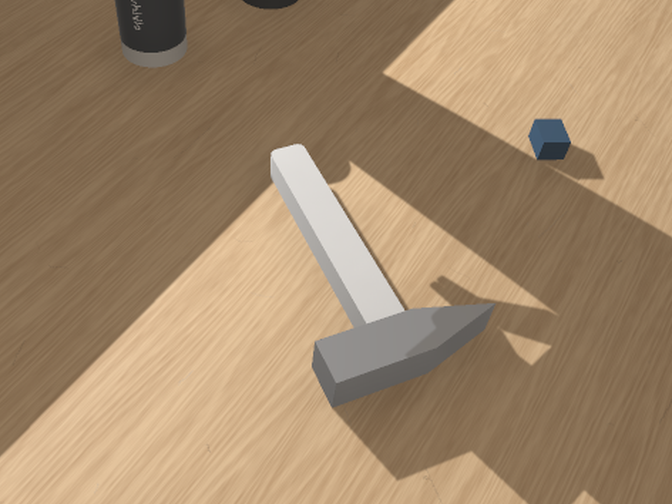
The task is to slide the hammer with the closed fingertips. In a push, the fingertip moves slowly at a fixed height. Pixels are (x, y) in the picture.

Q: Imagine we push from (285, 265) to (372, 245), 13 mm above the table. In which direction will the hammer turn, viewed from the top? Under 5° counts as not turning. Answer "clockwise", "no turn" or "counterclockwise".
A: clockwise
